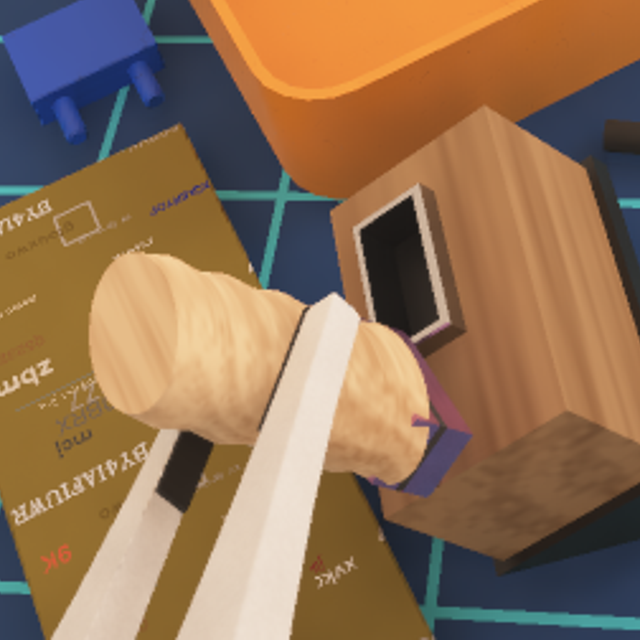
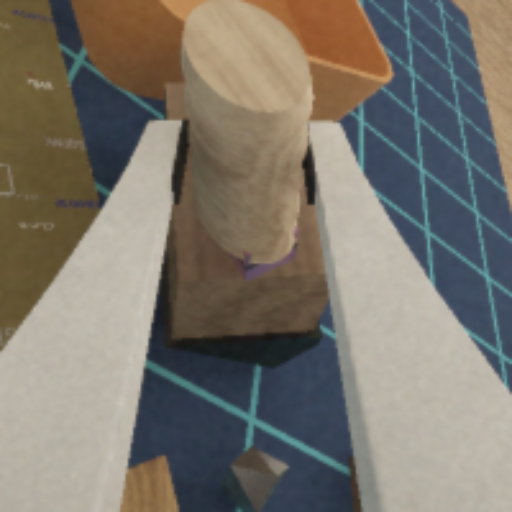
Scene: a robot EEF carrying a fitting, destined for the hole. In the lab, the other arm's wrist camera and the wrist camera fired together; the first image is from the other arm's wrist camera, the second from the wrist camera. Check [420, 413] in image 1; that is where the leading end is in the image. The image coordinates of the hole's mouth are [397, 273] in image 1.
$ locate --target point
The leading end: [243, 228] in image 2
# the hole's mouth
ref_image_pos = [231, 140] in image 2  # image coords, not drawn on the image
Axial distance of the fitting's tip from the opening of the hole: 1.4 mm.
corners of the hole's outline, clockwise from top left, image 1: [358, 230], [412, 194], [439, 319], [382, 355]
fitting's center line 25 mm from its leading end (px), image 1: [298, 378]
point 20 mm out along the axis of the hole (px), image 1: [317, 233]
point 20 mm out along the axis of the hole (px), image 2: [241, 85]
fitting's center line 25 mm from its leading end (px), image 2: [244, 162]
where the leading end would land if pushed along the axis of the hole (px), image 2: [242, 232]
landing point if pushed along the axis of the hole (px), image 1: [425, 415]
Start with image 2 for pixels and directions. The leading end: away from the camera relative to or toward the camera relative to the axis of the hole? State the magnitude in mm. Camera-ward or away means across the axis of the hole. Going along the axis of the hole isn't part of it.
25.7 mm toward
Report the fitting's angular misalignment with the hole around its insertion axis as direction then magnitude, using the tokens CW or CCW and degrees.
CCW 21
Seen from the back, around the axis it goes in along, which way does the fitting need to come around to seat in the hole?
Clockwise
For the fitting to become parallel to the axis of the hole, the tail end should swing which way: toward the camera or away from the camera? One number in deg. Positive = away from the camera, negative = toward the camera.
2
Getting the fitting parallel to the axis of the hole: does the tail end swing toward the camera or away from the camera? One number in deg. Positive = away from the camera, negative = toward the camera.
2
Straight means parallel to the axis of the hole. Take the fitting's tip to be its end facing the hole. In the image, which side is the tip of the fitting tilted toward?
Right
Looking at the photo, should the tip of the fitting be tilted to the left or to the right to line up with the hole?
To the left.
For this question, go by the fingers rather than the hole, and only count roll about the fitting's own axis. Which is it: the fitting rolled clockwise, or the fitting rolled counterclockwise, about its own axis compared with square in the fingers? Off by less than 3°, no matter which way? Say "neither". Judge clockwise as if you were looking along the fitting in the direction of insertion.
counterclockwise
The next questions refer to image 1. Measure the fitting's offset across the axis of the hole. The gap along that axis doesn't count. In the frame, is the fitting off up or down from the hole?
down
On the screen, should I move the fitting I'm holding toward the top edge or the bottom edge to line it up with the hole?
top
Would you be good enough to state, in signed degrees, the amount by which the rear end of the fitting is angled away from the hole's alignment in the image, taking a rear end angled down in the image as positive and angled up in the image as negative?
+5°
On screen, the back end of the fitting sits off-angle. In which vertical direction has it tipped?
Down
